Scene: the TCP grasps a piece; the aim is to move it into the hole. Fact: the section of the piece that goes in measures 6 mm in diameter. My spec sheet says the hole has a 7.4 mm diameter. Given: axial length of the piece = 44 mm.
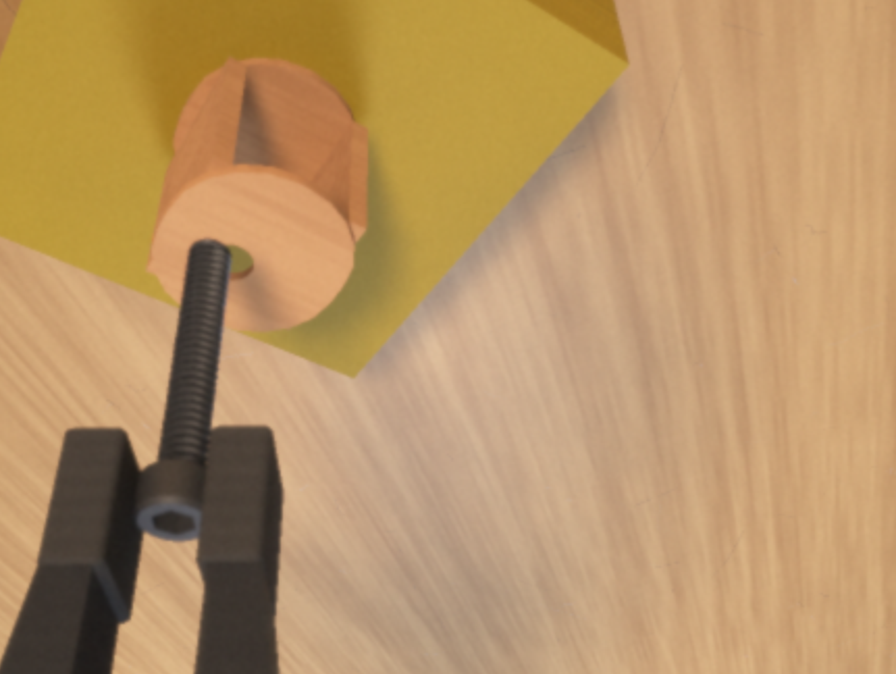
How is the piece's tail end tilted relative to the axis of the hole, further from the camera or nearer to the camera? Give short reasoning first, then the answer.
Tip at [210, 253]
30 mm back along its center line: [186, 427]
If it were straight, that would be at [184, 422]
The difference has a component of 4.7 px further from the camera
At about 5.19 px/mm, that's 4.7 / 5.19 = 0.9 mm
Its tail end leans asin(0.9 / 30) = 2° that way, so its tip points nearer to the camera
Answer: Further
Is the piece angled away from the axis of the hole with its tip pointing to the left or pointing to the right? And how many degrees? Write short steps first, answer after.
Tip at [210, 253]
30 mm back along its center line: [186, 427]
If it were straight, that would be at [184, 422]
The difference has a component of 3.0 px to the right
At about 8.53 px/mm, that's 3.0 / 8.53 = 0.4 mm
Its tail end leans asin(0.4 / 30) = 1° that way, so its tip points to the left
Answer: Left, 1°
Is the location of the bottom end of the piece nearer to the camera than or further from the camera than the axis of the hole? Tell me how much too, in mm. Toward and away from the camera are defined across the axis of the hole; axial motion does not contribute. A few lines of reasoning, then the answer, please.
Tip at [210, 253], hole at [229, 262]
Gap along the axis ≈ 11.2 mm
Pushed straight in, it lands at [218, 200]
Its miss has a component of 59.3 px nearer to the camera
Scale that way ≈ 5.15 px/mm
Offset = 59.3 / 5.15 = 11.5 mm
Answer: Nearer, 11.5 mm
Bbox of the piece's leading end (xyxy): [188, 237, 231, 268]
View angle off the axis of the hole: 43°
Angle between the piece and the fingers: 0°
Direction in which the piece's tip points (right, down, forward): [-0.02, -0.81, 0.59]
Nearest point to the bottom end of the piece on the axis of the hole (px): [222, 315]
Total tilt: 2°
